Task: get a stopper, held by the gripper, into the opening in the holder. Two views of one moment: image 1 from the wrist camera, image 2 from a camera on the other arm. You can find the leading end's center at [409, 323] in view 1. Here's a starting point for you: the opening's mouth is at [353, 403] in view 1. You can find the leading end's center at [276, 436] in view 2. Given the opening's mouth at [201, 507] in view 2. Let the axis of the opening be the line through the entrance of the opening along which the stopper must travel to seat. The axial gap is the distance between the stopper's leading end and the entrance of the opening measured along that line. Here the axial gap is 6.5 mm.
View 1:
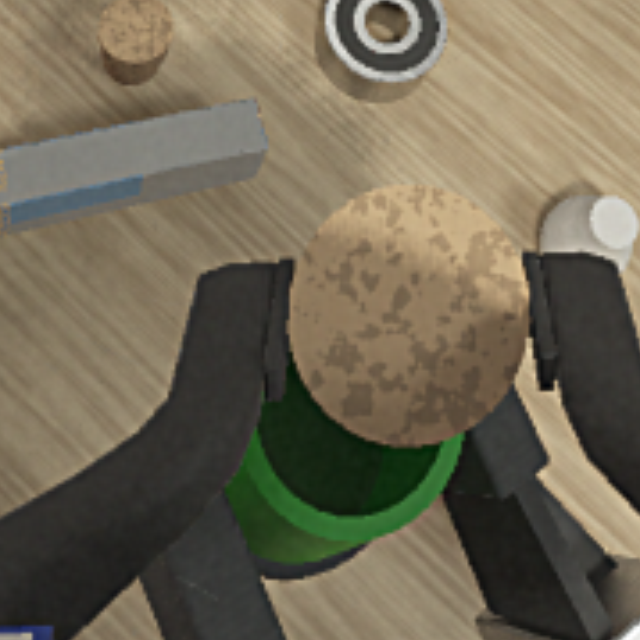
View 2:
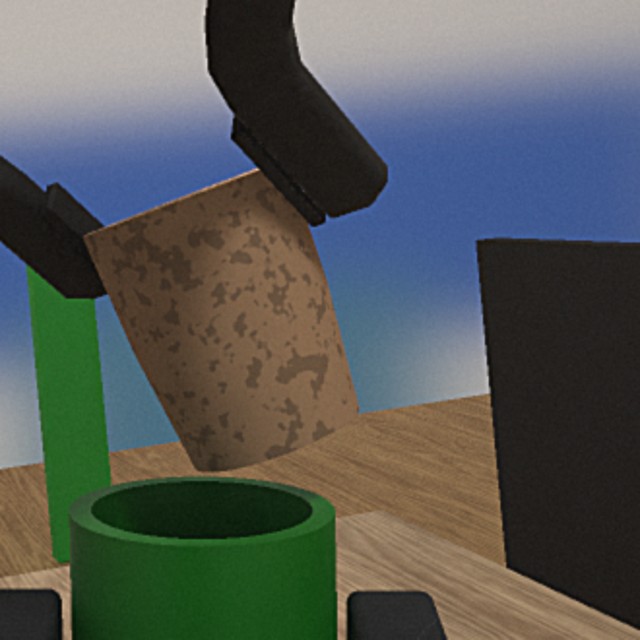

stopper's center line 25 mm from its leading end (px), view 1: [409, 310]
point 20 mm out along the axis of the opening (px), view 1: [404, 366]
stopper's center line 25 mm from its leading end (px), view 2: [189, 212]
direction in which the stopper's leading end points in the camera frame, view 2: [0.36, 0.93, -0.03]
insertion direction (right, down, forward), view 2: [0.02, 1.00, 0.00]
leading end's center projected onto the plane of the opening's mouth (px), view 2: [277, 498]
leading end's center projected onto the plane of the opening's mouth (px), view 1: [393, 336]
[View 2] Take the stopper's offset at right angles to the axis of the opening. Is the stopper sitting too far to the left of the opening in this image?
No
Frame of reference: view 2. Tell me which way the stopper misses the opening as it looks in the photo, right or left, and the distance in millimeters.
Right, 8 millimeters
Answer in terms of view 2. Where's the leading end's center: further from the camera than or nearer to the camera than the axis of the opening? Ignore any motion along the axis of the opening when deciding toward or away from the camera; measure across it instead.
further
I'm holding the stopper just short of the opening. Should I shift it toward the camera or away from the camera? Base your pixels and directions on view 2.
I should shift it toward the camera.
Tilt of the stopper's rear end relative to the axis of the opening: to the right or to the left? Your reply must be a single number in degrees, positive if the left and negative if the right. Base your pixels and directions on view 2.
+20
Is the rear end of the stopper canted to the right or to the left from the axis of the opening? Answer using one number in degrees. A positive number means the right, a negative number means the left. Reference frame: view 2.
-20
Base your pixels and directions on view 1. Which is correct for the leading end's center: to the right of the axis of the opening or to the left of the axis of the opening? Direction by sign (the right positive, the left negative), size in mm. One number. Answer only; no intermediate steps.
+5
